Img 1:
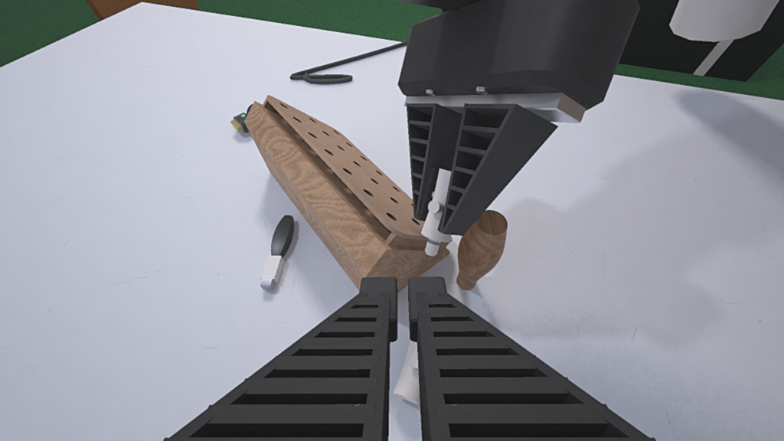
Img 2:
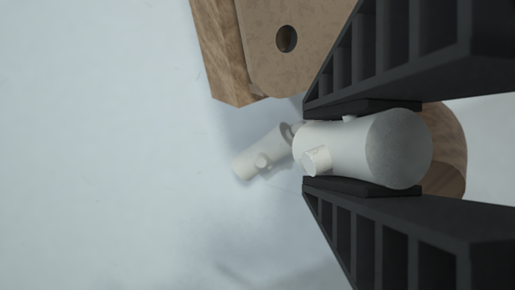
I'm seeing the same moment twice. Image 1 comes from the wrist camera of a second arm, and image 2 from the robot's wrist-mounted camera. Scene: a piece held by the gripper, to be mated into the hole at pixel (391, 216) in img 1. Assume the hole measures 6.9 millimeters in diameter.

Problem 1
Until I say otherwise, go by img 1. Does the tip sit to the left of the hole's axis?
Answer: no
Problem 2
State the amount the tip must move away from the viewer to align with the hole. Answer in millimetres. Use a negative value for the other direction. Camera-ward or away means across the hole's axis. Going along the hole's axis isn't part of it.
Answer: +14.4
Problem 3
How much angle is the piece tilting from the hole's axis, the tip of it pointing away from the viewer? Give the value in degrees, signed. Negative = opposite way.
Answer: -1
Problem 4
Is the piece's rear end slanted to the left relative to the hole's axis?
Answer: yes
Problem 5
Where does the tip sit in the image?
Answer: [430, 254]
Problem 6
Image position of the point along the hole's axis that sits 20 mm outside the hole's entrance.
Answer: [411, 189]
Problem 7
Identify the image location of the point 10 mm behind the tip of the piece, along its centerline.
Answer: [435, 236]
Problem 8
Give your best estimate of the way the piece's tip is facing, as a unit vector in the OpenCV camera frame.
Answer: [-0.25, 0.94, 0.21]
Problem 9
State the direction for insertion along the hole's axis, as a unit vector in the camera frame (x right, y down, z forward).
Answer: [-0.58, 0.77, 0.27]
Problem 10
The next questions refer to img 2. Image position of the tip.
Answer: [302, 147]
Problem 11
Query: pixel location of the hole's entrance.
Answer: [286, 39]
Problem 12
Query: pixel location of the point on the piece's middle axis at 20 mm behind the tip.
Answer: [335, 148]
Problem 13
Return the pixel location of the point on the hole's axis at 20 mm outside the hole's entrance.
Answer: [337, 41]
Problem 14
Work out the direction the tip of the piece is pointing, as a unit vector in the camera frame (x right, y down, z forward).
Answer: [-0.30, 0.00, 0.95]
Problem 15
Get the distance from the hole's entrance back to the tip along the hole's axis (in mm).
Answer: 1.0
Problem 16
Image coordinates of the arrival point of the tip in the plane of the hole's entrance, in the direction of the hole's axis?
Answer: [300, 146]
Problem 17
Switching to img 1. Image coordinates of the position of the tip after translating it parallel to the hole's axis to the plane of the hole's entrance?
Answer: [429, 255]
